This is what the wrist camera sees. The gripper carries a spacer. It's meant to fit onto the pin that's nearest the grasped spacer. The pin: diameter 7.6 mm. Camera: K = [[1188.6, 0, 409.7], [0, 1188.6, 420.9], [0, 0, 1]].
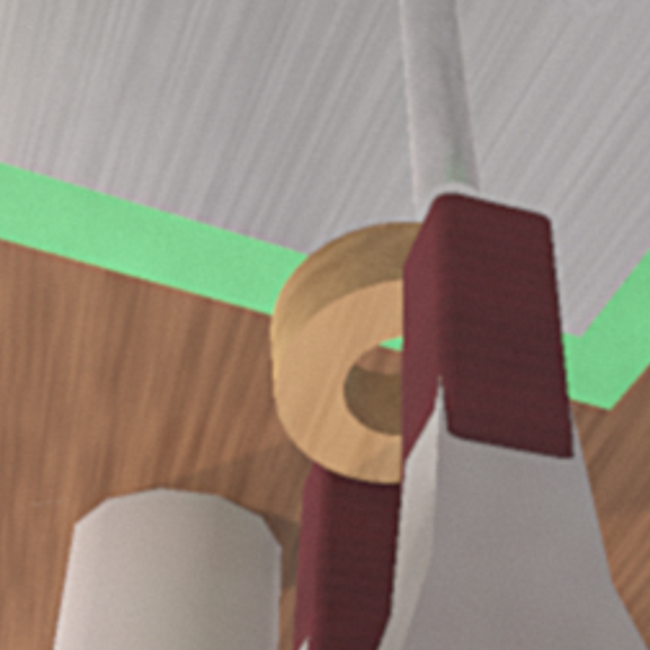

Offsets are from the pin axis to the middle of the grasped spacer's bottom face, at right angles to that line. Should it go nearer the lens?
No
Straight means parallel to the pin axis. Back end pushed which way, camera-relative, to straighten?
Away from the camera.
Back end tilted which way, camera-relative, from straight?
Toward the camera.
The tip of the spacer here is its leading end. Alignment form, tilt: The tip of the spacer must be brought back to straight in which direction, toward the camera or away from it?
The tip must be brought back 7° toward the camera.
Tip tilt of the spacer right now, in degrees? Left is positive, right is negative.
+5°
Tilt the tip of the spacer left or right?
Right
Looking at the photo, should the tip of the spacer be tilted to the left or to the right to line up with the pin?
To the right.
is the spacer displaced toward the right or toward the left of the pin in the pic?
toward the left
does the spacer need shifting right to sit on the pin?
yes
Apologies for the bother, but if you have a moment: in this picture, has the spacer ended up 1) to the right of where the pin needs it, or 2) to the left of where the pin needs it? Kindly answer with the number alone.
2
